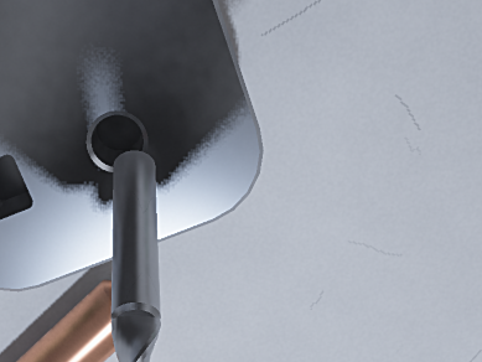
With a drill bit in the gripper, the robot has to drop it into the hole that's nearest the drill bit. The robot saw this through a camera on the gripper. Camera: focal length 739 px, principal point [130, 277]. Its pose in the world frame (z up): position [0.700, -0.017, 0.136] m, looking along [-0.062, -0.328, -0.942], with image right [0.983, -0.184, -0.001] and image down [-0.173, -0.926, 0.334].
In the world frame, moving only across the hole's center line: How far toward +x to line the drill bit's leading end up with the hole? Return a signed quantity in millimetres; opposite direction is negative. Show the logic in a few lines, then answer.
Move to the right ≈ -2.5 mm, along [0.98, -0.18, 0.00]
Move toward the bottom of the picture ≈ -2.5 mm, along [-0.18, -0.98, 0.00]
x: -2.5 × 0.98 + -2.5 × -0.18 = -2.0 mm
So: -2.0
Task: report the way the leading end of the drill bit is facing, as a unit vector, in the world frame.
[0.09, 0.50, -0.86]
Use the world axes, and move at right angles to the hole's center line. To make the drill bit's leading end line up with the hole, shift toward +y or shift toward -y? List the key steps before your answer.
Move to the right ≈ -2.5 mm, along [0.98, -0.18, 0.00]
Move toward the bottom of the picture ≈ -2.5 mm, along [-0.18, -0.98, 0.00]
y: -2.5 × -0.18 + -2.5 × -0.98 = 2.9 mm
So: +y
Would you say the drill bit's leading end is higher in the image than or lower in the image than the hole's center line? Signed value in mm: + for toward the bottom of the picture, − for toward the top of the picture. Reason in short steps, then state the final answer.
Leading end at [134, 163], hole at [117, 142]
Gap along the axis ≈ 3.6 mm
Pushed straight in, it lands at [134, 159]
Its miss has a component of 17.1 px toward the bottom of the picture
Scale that way ≈ 6.74 px/mm
Offset = 17.1 / 6.74 = 2.5 mm
So: 2.5
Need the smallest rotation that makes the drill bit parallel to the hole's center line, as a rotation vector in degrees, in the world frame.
[-30, 5, 0]
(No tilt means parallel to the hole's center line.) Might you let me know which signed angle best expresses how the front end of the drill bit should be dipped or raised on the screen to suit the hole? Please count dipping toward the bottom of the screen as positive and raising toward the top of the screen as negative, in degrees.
+31°
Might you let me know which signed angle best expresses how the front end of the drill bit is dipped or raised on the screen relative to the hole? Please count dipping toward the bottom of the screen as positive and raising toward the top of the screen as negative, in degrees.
-31°
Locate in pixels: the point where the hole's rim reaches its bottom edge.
[117, 168]
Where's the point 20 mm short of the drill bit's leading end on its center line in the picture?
[135, 269]
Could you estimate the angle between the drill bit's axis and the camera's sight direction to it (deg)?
42
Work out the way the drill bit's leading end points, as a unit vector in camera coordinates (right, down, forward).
[0.00, -0.77, 0.64]
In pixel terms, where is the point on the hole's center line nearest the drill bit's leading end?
[116, 146]
